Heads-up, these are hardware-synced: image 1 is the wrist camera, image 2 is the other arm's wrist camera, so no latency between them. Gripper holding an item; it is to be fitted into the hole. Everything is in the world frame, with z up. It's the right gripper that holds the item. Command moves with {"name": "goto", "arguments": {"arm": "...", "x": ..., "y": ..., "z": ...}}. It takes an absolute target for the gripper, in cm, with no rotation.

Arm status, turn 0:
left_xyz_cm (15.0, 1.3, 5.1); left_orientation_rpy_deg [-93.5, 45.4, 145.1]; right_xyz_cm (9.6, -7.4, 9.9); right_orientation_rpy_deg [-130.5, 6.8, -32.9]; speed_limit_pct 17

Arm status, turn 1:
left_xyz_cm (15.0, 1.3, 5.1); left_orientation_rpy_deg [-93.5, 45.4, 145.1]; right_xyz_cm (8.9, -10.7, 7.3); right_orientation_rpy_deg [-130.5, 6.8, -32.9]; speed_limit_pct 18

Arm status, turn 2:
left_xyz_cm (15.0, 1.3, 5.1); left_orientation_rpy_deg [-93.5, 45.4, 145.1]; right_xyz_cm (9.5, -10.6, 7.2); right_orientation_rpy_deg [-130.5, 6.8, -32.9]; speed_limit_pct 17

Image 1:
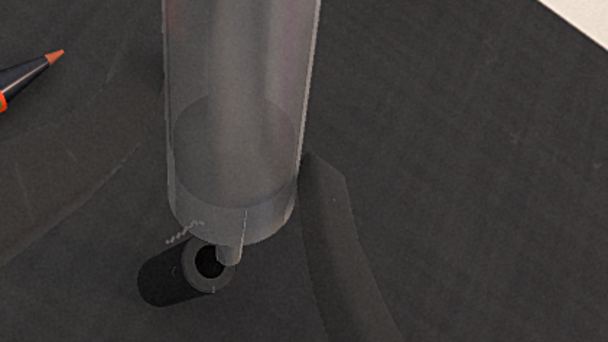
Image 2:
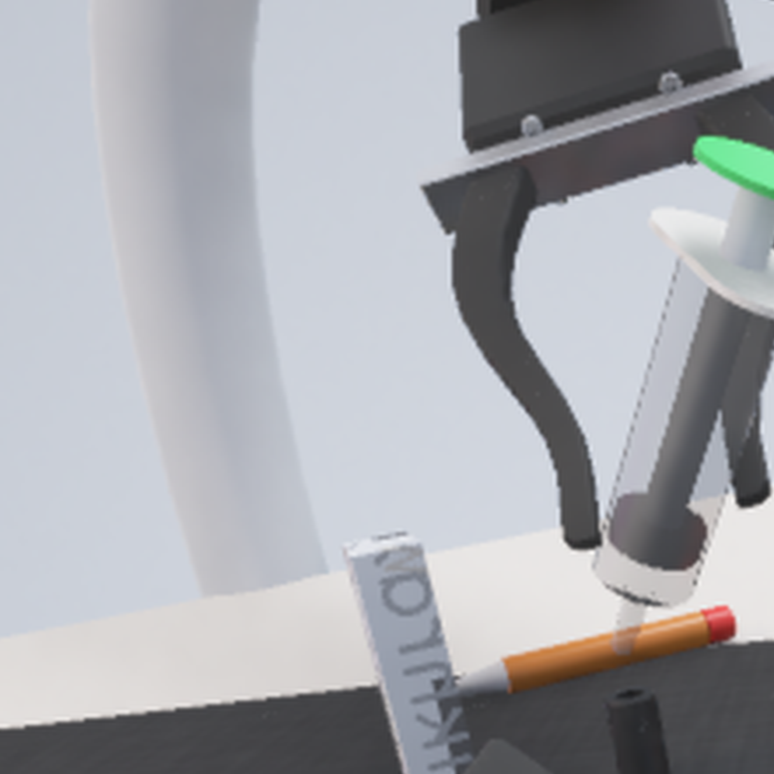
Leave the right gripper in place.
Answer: {"name": "goto", "arguments": {"arm": "right", "x": 9.5, "y": -10.6, "z": 7.2}}

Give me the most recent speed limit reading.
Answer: 17%
